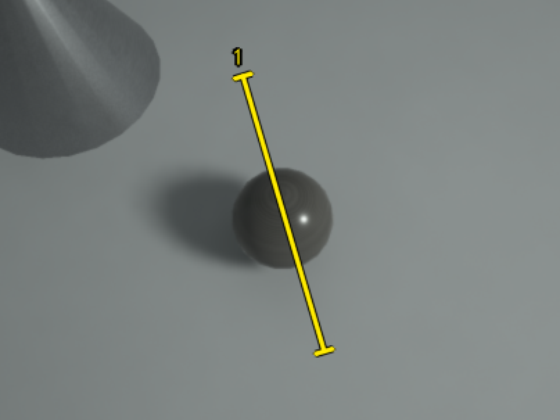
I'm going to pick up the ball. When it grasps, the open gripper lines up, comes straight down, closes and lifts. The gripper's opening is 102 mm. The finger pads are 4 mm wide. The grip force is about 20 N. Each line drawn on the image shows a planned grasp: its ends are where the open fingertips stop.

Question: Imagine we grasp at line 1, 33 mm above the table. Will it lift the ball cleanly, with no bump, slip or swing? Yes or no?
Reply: No
